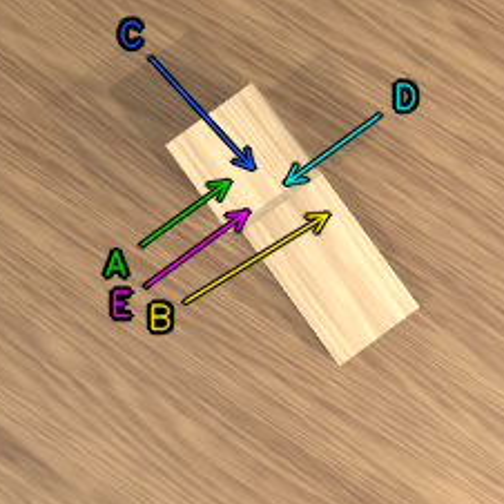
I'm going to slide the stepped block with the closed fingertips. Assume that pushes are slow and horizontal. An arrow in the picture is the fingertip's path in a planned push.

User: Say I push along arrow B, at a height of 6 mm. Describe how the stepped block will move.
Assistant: It slides, and turns counterclockwise by about 40° (seen from above).
